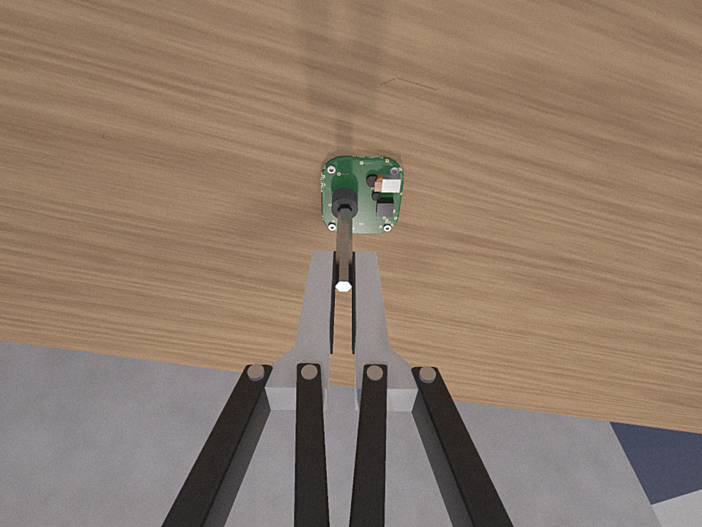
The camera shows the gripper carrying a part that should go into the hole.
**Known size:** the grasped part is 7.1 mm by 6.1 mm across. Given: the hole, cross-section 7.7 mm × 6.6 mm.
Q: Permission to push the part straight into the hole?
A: Yes. It's lined up and straight, so slide it straight in.
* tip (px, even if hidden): (345, 213)
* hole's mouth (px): (344, 209)
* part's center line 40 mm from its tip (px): (343, 273)
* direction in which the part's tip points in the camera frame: [0.00, -0.70, 0.72]
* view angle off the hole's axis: 35.9°
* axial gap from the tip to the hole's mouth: 2.9 mm
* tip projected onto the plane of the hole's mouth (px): (345, 209)
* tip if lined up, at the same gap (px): (344, 213)
